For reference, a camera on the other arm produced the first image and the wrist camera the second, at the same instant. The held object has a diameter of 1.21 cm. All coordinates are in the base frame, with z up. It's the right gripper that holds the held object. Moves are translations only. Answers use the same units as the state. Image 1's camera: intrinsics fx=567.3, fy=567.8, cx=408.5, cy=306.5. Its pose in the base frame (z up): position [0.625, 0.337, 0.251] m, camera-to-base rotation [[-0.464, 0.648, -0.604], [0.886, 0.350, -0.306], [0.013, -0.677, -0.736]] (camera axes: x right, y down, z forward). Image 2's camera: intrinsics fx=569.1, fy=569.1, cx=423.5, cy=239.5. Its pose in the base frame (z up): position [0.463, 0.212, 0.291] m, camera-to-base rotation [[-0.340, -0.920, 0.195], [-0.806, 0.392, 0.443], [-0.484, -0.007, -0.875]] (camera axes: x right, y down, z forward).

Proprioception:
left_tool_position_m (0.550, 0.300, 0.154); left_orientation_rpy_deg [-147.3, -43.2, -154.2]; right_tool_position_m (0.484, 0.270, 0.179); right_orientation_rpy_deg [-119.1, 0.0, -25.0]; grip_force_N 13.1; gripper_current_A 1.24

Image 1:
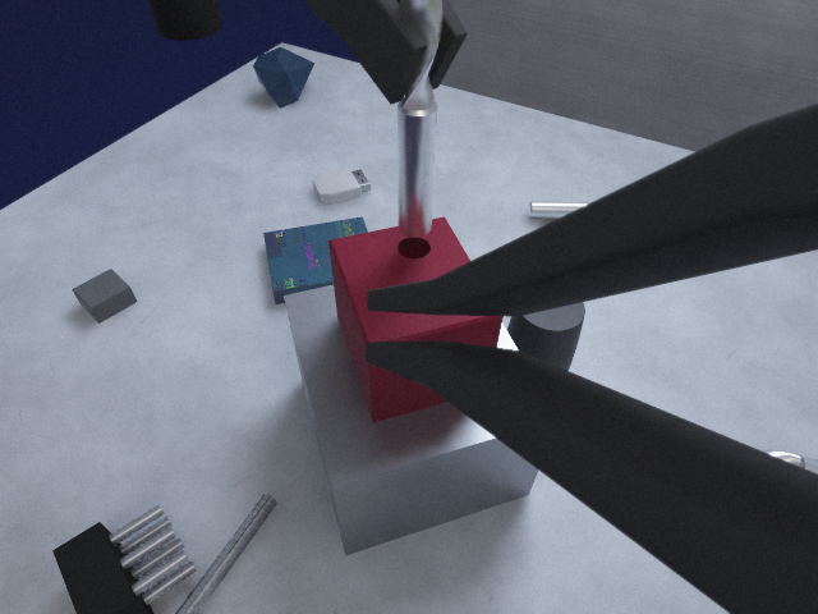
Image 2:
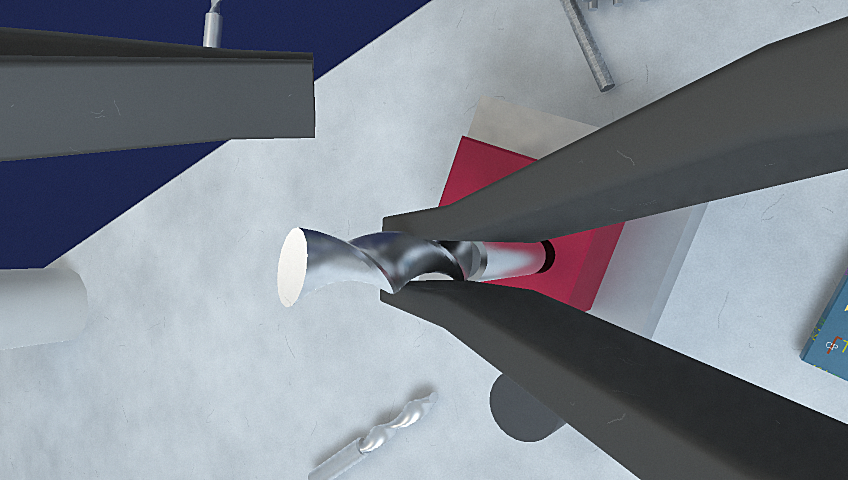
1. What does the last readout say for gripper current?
1.24 A

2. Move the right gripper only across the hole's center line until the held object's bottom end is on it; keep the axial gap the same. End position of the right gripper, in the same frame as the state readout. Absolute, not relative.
(0.484, 0.270, 0.179)

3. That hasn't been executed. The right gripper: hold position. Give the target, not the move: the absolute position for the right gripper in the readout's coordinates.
(0.484, 0.270, 0.179)
